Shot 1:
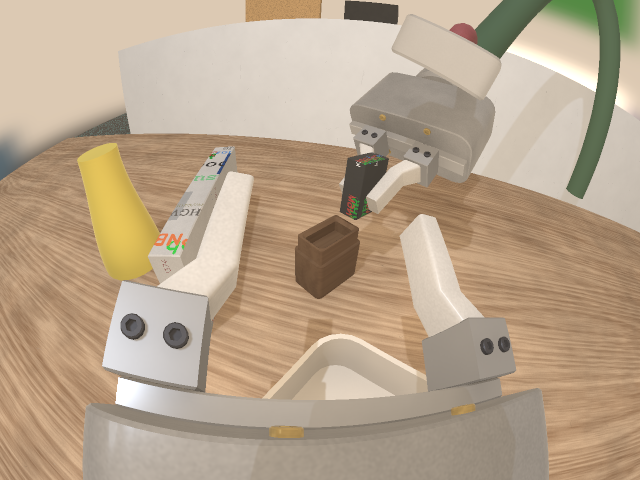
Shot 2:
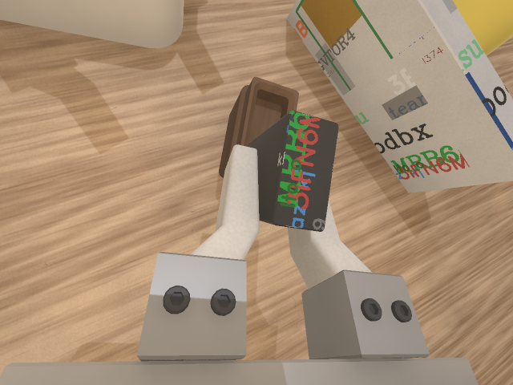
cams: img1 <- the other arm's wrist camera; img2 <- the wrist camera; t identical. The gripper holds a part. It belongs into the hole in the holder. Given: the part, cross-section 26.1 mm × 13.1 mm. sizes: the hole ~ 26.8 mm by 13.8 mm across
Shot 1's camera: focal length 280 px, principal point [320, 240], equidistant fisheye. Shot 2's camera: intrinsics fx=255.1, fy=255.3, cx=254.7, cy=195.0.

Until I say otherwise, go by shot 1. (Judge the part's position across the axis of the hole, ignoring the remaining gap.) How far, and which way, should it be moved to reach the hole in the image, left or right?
17 mm left
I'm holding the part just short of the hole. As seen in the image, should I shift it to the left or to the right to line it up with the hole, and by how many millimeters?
To the left, 17 mm
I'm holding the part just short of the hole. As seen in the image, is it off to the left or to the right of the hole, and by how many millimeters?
To the right, 17 mm
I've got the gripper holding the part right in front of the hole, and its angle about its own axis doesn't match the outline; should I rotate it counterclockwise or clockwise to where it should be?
Rotate it 2° clockwise.
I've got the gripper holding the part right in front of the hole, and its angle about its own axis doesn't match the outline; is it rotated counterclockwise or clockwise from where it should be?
It's rotated 2° counterclockwise from where it should be.
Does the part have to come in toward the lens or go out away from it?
in
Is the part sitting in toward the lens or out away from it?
out
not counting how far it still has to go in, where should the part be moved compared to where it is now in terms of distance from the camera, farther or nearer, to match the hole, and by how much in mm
nearer, 19 mm
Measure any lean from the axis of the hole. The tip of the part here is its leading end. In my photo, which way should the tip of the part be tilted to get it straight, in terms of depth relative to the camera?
Away from the camera
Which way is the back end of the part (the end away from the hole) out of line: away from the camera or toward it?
Away from the camera
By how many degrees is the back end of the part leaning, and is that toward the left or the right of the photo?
2°, toward the right.
